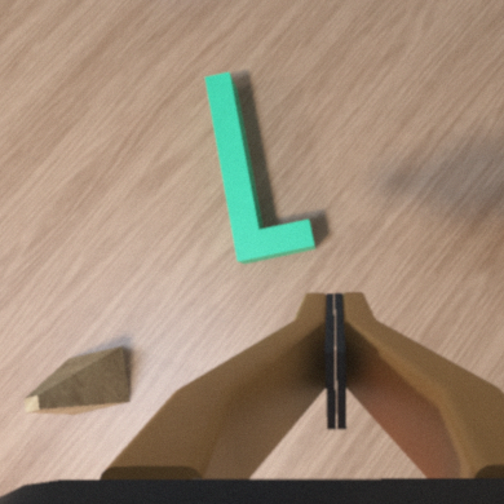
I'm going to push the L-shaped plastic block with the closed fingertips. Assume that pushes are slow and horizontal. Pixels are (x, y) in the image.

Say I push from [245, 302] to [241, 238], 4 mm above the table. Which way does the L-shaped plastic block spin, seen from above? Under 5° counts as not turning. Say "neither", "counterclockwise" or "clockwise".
neither
